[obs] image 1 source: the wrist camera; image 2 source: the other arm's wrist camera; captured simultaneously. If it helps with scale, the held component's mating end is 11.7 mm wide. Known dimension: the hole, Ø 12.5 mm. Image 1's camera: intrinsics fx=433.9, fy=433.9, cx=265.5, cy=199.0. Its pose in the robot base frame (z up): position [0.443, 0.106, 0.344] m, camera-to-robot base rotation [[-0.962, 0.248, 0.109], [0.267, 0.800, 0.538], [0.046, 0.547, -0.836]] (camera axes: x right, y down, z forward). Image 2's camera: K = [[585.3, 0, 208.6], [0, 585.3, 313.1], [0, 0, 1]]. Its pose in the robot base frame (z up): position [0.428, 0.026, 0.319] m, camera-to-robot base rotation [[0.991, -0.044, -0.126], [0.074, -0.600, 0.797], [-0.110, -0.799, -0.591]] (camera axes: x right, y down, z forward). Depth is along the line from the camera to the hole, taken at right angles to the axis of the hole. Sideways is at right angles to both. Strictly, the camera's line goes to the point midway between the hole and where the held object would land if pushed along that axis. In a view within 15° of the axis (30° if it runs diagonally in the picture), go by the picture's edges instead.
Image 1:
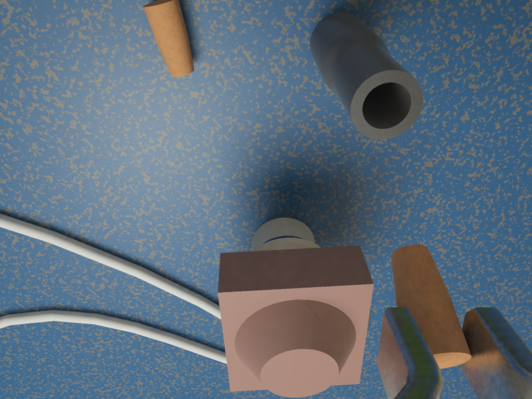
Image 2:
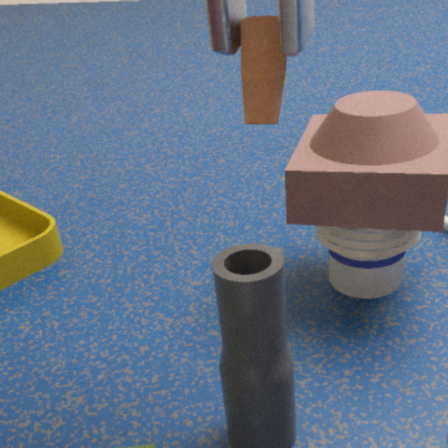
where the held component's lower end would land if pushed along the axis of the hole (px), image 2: (266, 213)
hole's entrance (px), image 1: (386, 106)

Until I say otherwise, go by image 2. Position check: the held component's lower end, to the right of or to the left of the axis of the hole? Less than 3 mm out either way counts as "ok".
right

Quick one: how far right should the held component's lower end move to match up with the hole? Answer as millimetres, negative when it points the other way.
-6.1

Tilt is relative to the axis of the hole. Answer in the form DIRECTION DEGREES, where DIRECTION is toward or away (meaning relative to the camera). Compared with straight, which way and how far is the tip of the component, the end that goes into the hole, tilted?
toward 20

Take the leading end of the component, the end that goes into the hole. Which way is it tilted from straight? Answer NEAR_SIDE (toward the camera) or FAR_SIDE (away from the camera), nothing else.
NEAR_SIDE
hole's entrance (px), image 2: (247, 261)

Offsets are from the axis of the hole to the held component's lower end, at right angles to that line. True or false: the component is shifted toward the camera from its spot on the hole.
False
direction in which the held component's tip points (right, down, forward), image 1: [-0.05, -0.81, 0.59]
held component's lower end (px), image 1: (409, 253)
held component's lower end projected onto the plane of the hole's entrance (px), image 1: (380, 194)
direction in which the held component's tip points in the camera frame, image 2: [-0.01, 0.96, 0.29]
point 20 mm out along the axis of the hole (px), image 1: (412, 140)
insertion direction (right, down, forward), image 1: [-0.05, -0.55, 0.84]
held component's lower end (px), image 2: (261, 124)
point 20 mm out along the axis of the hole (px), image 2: (241, 190)
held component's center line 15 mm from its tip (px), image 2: (263, 63)
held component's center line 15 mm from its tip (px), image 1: (426, 313)

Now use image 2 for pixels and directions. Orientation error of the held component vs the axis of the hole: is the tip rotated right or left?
left

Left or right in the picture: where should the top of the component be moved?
Left
